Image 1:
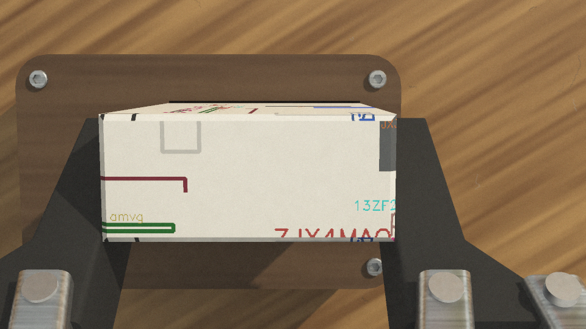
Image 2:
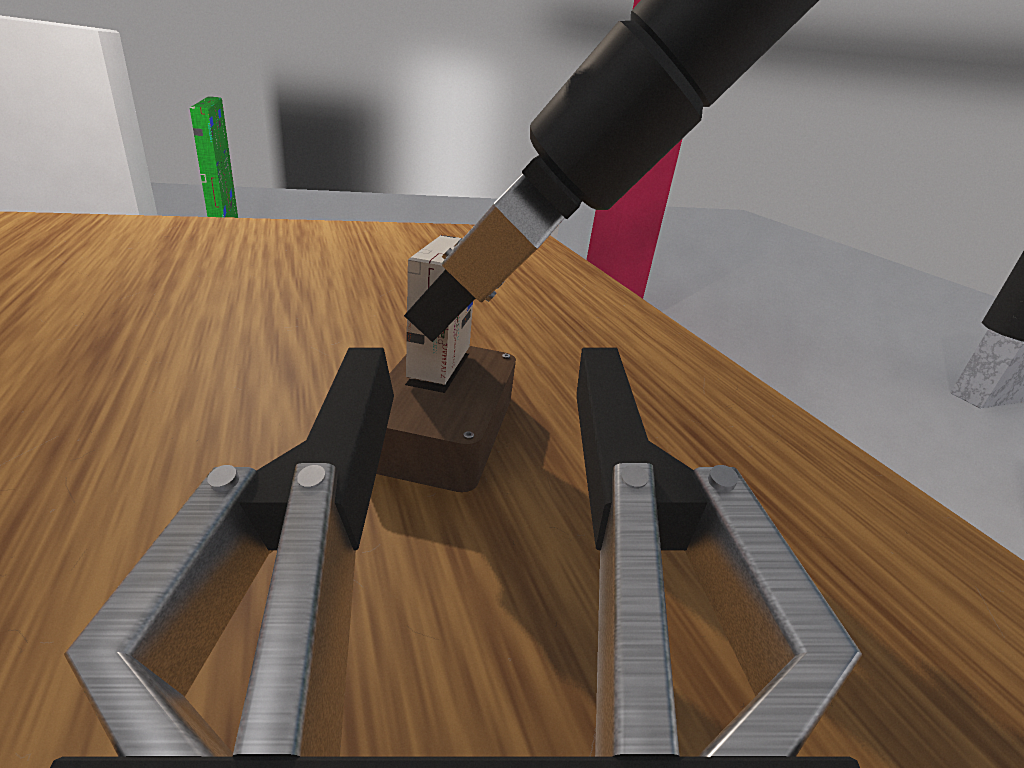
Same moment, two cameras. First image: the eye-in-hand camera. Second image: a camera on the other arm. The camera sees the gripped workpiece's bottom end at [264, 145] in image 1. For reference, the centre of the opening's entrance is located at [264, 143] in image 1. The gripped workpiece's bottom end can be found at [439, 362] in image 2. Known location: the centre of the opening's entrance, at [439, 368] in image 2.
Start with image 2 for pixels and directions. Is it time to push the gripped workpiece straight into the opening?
Yes. It's lined up and straight, so guide it straight in.
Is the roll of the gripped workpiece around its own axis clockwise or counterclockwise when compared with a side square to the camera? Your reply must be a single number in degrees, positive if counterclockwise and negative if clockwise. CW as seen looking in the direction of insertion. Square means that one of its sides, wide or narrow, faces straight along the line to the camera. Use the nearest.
-16
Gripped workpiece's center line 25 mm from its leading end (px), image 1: [258, 156]
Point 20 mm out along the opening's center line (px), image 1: [260, 151]
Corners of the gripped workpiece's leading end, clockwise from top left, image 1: [171, 107], [355, 107], [355, 182], [173, 182]
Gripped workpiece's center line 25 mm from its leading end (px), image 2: [442, 314]
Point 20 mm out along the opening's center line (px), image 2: [441, 330]
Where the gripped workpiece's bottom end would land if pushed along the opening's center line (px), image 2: [439, 368]
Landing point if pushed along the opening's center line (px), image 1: [264, 143]
